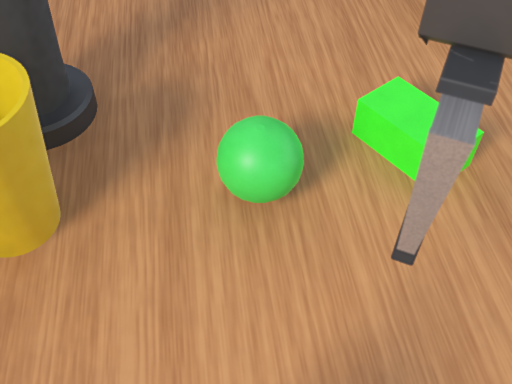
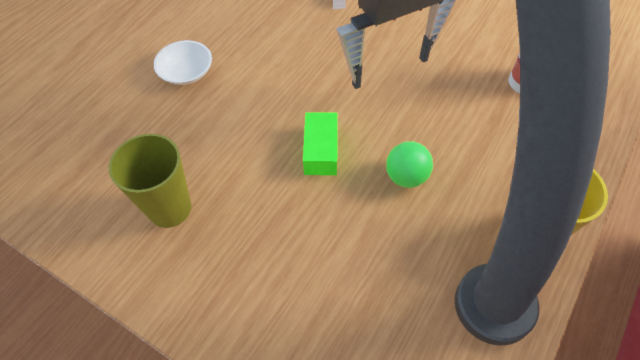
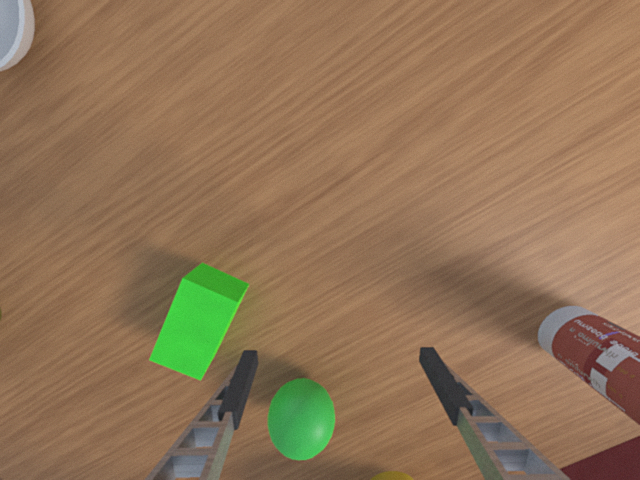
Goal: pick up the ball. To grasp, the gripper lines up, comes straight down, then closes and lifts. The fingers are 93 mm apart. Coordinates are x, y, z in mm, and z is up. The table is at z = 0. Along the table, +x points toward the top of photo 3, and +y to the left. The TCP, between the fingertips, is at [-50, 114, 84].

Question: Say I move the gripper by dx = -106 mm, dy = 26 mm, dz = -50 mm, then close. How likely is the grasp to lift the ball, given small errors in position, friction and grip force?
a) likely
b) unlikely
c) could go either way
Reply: a
